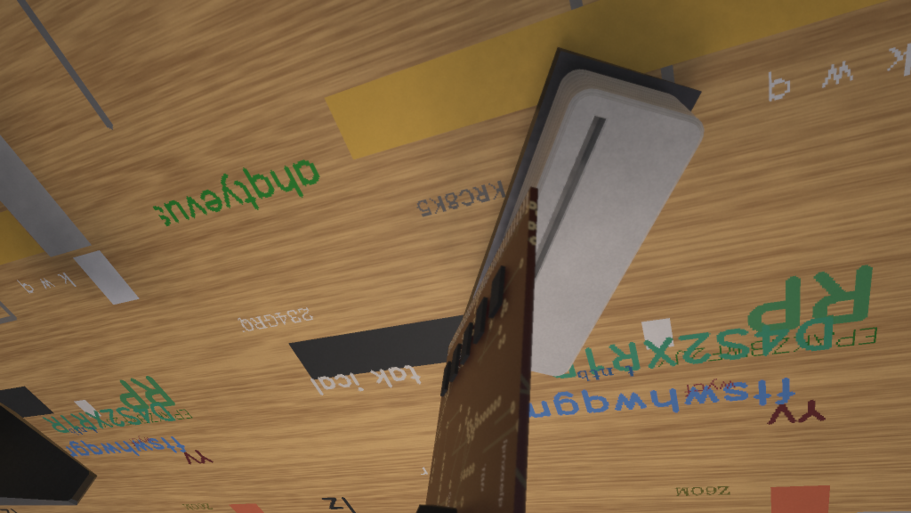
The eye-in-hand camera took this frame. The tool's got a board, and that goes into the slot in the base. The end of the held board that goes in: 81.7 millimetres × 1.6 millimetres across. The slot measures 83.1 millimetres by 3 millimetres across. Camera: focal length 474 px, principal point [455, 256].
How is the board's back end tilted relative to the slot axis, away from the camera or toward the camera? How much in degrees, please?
away, 20°

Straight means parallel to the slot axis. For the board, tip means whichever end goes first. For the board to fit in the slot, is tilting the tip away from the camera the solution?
Yes

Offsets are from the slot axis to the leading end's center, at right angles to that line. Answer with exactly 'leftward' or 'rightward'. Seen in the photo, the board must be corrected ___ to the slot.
rightward

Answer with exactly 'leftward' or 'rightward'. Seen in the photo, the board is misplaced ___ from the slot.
leftward

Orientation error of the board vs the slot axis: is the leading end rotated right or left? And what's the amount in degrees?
right, 6°
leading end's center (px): [481, 287]
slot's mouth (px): [541, 254]
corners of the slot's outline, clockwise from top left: [593, 118], [605, 121], [504, 350], [495, 348]
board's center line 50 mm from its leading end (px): [458, 495]
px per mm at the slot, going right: 3.5
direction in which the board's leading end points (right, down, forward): [0.13, -0.82, 0.56]
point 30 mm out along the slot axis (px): [551, 325]
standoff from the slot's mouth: 16 mm
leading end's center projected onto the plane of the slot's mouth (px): [482, 253]
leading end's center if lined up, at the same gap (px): [546, 288]
